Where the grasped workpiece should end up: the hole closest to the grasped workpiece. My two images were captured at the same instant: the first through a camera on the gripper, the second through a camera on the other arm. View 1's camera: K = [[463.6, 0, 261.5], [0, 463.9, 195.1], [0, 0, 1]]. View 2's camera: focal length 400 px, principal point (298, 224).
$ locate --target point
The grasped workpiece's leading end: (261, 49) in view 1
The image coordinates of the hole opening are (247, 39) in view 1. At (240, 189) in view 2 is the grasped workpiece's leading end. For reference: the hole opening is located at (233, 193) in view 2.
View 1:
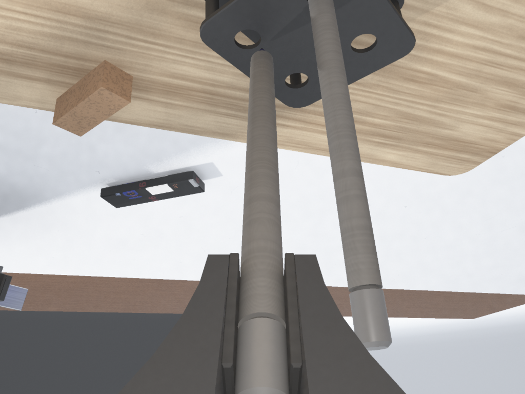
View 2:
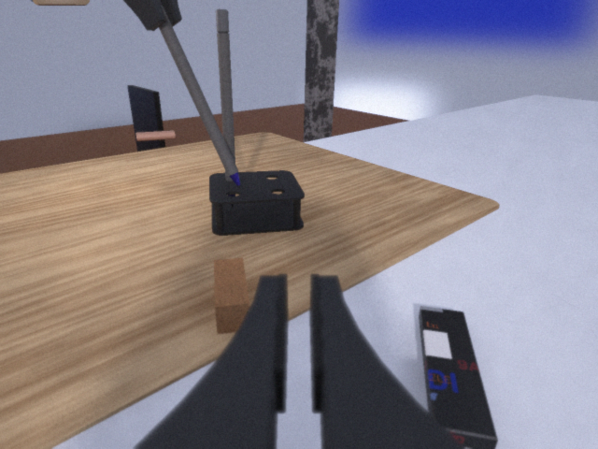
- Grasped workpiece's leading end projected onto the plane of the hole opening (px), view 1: (261, 44)
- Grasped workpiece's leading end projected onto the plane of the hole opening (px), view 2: (240, 192)
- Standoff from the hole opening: 0.0022 m
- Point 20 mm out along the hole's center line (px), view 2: (231, 164)
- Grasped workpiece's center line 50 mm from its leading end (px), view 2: (207, 118)
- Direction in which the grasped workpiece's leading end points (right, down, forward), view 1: [0.00, -0.62, 0.78]

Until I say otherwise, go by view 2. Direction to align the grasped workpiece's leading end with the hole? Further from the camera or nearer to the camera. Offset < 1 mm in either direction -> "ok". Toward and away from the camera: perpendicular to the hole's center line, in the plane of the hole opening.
Nearer

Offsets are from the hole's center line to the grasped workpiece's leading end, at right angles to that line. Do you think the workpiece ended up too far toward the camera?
No

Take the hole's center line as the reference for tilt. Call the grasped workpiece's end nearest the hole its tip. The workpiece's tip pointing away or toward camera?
toward

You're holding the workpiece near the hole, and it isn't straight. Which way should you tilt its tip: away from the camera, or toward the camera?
away

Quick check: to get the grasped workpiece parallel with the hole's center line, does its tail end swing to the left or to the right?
Right

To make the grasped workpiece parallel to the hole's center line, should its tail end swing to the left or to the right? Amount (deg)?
Right, 22 degrees
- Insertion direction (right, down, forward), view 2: [-0.02, 0.90, 0.43]
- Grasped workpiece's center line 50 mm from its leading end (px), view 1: (261, 116)
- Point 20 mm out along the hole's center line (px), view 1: (250, 84)
